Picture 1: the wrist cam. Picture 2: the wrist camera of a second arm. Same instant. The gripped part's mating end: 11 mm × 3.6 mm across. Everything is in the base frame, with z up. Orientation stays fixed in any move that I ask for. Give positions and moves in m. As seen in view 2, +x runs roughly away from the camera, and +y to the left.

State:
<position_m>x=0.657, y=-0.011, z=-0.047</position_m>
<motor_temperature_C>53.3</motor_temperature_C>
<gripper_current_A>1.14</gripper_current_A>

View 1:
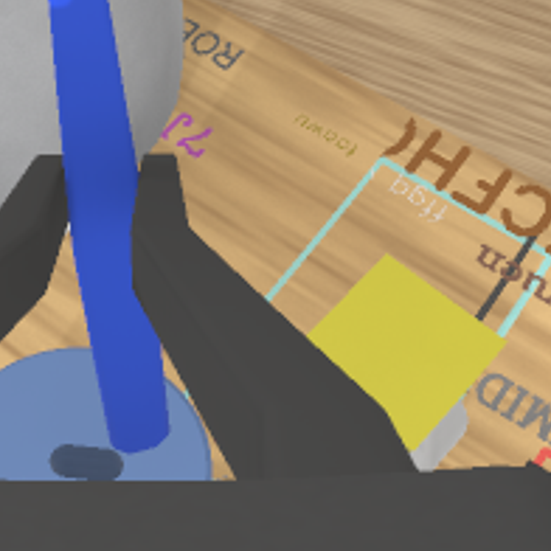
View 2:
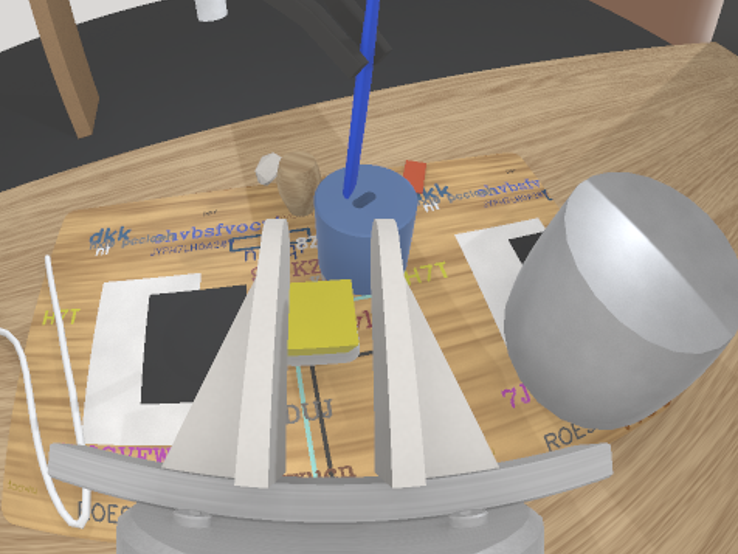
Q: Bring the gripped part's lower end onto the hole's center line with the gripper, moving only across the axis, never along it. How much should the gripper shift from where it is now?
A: x=0.008, y=-0.008, z=0.000
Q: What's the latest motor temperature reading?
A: 53.3 C
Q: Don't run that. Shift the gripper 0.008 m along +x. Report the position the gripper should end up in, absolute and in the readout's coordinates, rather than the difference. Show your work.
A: Now at x=0.657, y=-0.011, z=-0.047
Move by x=0.008, y=0.000, z=0.000
x: 0.657 + 0.008 = 0.665
y: -0.011 + 0.000 = -0.011
z: -0.047 + 0.000 = -0.047
So: x=0.665, y=-0.011, z=-0.047
